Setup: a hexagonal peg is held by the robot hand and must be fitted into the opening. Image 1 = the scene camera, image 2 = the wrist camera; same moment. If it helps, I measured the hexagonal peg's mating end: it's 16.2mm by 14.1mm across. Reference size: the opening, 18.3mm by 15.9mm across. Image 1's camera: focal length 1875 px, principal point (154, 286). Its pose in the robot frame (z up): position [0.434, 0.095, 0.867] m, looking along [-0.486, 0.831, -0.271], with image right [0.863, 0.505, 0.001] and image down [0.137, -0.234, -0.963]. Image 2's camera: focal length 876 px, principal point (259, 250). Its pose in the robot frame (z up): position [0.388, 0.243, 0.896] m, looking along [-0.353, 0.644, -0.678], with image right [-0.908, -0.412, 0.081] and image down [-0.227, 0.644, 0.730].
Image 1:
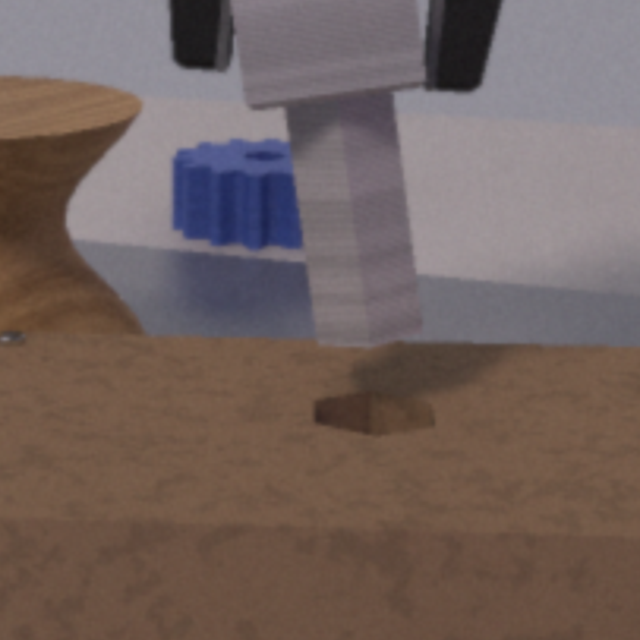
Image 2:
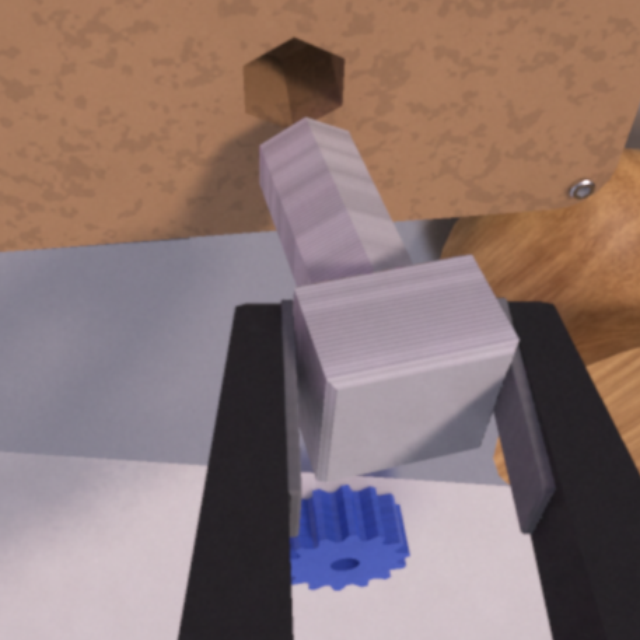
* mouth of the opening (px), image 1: (373, 412)
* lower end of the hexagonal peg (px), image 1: (370, 330)
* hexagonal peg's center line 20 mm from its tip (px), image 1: (351, 187)
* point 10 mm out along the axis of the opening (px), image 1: (375, 341)
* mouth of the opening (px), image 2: (294, 86)
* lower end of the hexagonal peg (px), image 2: (303, 158)
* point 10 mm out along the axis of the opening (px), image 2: (301, 126)
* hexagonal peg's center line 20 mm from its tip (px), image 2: (341, 248)
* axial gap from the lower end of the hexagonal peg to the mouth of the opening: 0.95 cm
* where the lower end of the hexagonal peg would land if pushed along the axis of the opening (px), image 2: (296, 120)
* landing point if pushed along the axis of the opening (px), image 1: (368, 396)

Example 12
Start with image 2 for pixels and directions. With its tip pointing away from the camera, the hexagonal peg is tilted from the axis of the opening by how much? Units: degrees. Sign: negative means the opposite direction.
-2

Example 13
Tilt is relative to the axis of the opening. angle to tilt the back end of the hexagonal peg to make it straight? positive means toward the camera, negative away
+2°

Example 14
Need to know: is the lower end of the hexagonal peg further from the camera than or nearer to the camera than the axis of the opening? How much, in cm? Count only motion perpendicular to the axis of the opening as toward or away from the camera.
0.68 cm further

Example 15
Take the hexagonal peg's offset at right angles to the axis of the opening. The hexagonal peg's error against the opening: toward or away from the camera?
Away
